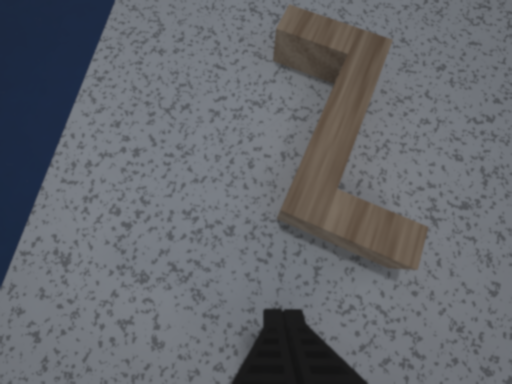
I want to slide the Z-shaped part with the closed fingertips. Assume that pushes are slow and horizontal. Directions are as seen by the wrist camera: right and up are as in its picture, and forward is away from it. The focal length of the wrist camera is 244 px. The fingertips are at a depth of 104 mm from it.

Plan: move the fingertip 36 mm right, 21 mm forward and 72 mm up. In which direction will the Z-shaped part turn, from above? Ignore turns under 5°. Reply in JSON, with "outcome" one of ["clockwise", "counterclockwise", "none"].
{"outcome": "counterclockwise"}

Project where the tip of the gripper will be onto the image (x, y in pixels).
(347, 159)

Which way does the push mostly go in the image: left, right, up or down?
up
